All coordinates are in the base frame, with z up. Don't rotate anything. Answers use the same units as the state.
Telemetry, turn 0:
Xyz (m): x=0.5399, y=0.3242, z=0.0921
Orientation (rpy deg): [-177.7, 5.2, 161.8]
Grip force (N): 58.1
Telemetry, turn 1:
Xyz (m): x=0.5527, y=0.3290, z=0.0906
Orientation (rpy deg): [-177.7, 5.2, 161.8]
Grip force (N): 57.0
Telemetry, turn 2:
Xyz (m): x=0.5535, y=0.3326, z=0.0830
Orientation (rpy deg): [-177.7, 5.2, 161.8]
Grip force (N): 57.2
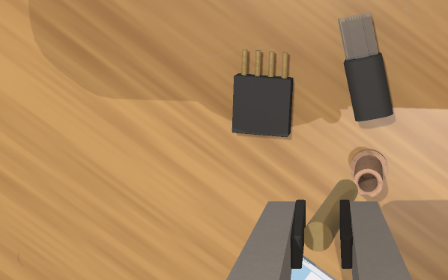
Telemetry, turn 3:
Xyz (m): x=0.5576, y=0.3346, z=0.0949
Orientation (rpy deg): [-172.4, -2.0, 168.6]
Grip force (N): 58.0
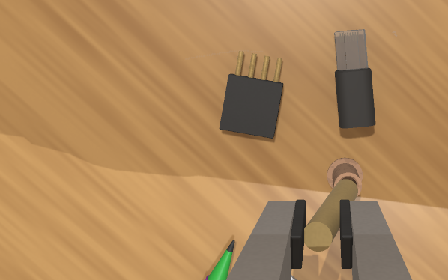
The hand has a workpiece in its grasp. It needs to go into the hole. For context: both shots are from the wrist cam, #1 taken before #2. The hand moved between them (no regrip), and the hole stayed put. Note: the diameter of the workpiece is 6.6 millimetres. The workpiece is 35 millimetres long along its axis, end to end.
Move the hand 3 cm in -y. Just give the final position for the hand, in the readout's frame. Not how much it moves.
x=0.5576, y=0.3046, z=0.0949

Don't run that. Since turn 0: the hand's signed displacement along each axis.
x=0.0177, y=0.0104, z=0.0028
